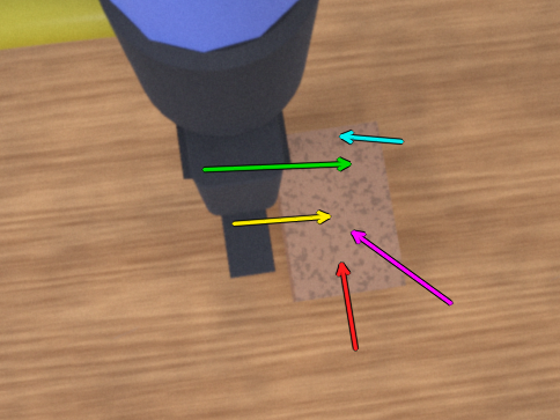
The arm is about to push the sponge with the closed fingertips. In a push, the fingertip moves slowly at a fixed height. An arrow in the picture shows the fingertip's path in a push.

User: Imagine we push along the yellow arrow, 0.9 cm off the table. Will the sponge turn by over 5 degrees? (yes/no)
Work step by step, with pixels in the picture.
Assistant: The push goes from (234, 223) to (328, 216).
In the picture, it goes mostly right.
The center of mass is at (334, 214).
The push's line passes through the center of mass.
Pushing right, through the center of mass, slides it with almost no turn.
Answer: no
